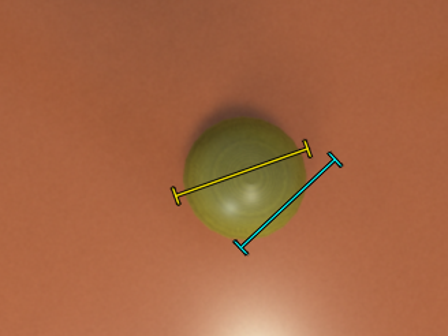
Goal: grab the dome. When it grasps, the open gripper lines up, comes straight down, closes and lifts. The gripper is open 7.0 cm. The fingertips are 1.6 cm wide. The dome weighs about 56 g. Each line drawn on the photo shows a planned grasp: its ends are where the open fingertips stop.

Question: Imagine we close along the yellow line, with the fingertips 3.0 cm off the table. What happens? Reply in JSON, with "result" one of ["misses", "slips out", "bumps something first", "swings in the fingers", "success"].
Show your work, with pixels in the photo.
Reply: Open fingertips: (175, 196) and (307, 148)
Way in: clear.
The fingers overlap it by 0.6 cm from their tips.
They meet a corner or a slope.
That's too steep for friction to hold.
Answer: {"result": "slips out"}
